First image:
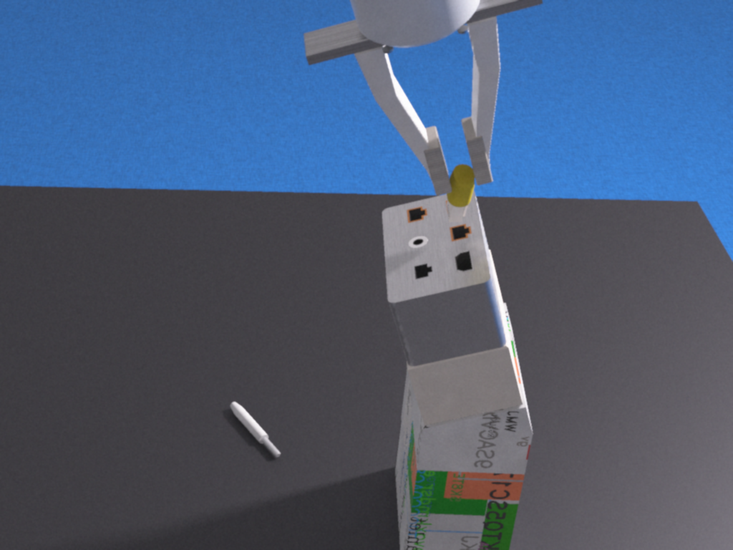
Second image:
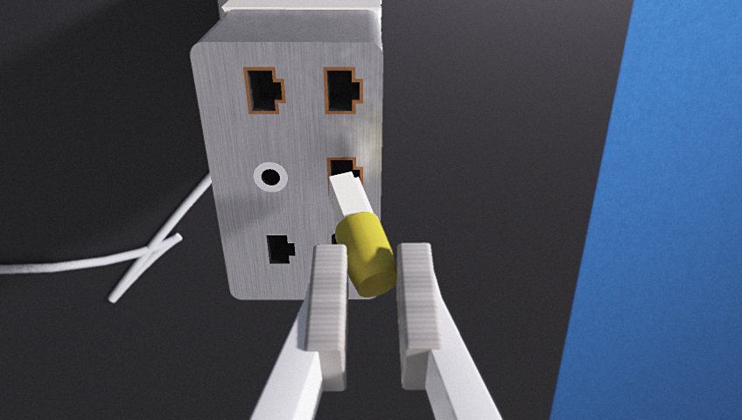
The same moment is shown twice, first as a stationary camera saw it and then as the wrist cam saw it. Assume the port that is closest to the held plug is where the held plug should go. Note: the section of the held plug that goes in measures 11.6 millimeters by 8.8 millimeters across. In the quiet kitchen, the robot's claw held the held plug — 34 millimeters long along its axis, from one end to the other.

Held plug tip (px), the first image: x=453, y=213
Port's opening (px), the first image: x=458, y=232
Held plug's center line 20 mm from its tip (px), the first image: x=459, y=190
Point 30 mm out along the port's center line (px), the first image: x=446, y=185
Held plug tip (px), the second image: x=340, y=186
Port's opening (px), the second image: x=341, y=177
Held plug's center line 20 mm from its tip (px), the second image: x=361, y=241
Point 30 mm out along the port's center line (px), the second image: x=338, y=231
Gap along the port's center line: 10.7 mm
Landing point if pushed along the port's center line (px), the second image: x=341, y=169
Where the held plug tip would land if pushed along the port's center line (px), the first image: x=458, y=229
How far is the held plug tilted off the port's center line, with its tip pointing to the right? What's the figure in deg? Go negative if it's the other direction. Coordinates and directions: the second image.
-20
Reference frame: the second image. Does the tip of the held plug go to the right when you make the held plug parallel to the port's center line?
Yes
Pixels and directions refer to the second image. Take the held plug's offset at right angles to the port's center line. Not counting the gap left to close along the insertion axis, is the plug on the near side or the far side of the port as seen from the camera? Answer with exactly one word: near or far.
near
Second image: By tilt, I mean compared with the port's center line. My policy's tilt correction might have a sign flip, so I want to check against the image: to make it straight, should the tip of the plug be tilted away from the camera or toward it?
The tip should be tilted away from the camera.
